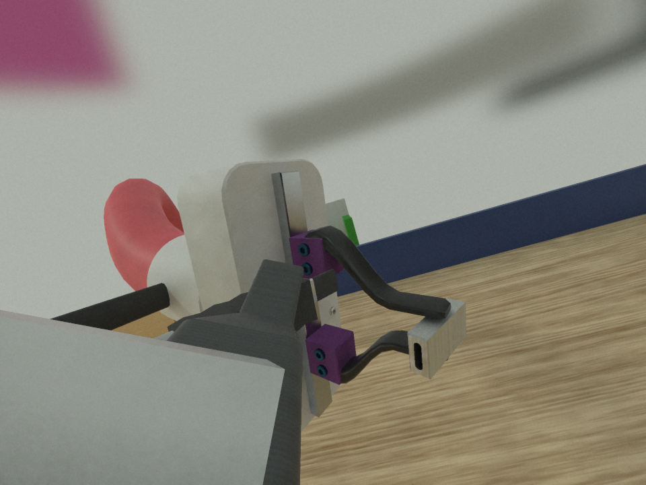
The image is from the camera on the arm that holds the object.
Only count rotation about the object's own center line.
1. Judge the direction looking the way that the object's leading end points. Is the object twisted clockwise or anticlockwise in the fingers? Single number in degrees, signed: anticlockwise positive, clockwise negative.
32

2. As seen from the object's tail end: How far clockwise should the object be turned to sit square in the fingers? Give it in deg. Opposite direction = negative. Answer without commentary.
32

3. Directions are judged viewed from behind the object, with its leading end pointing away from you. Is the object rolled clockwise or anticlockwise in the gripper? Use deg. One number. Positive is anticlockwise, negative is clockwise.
32

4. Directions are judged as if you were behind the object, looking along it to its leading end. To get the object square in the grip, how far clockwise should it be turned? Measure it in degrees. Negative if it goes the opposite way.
32
